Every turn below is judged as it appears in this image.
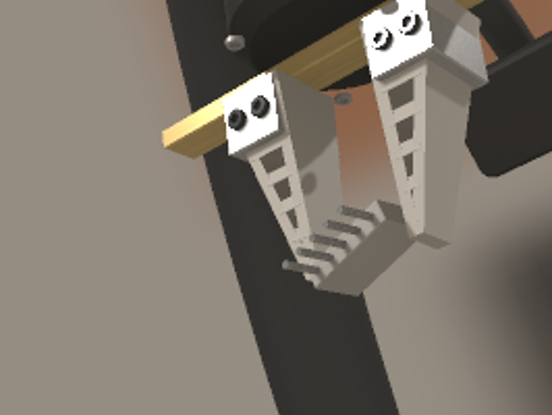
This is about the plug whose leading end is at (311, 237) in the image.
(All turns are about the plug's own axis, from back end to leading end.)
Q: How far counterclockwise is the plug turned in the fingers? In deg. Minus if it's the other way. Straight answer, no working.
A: 17

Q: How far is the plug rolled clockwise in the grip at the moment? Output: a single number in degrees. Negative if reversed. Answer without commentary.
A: -17
